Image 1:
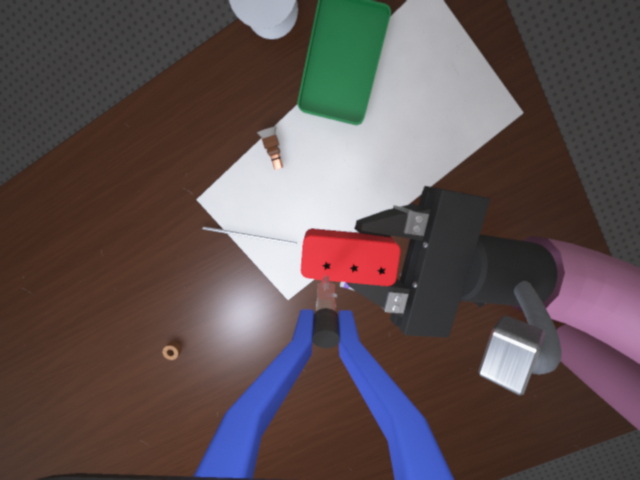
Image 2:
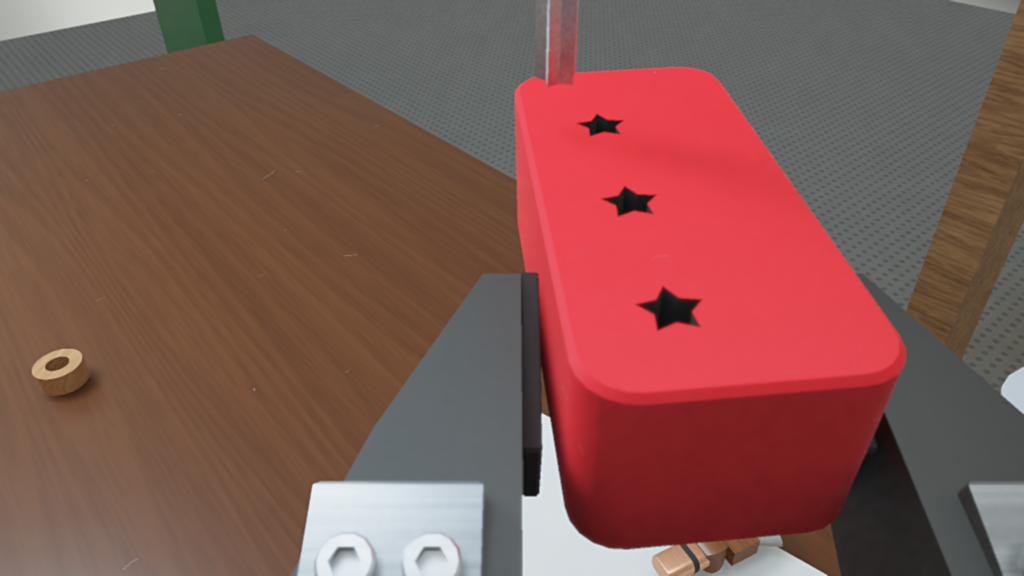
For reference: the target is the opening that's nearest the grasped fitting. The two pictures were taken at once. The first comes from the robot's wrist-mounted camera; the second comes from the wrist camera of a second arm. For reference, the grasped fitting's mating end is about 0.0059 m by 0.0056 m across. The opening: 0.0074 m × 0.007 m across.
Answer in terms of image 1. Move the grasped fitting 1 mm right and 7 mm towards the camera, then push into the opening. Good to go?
Not yet. Turn the grasped fitting 4 degrees clockwise, as seen from its tail end. Then make that move, and guide it straight in.
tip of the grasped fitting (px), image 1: (325, 278)
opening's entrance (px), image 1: (326, 265)
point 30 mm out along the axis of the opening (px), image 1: (327, 280)
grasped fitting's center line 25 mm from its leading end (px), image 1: (326, 291)
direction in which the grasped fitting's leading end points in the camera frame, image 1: [0.01, -0.22, 0.97]
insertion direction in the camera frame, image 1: [0.01, -0.24, 0.97]
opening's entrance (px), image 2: (601, 125)
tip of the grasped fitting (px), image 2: (556, 79)
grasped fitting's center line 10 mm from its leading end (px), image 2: (558, 7)
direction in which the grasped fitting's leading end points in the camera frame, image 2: [0.00, 0.78, 0.63]
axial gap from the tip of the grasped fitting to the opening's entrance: 8 mm
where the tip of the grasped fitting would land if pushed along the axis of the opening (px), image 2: (555, 128)
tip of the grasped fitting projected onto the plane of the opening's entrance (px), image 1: (325, 274)
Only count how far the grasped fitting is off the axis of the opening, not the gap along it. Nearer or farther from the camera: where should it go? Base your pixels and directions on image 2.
farther
